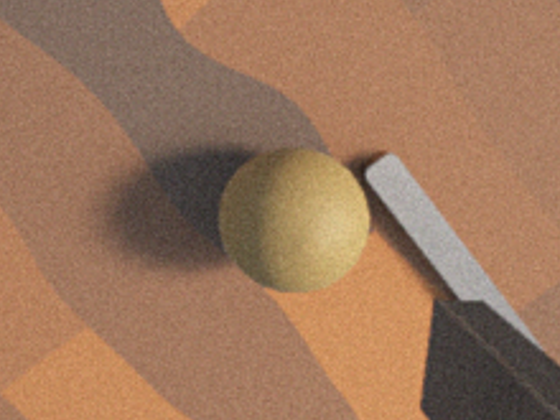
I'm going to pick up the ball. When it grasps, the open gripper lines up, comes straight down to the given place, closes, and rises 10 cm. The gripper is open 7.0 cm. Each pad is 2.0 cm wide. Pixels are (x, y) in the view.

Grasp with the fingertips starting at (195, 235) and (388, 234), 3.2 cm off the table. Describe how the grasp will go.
It's held firmly, and lifts cleanly.
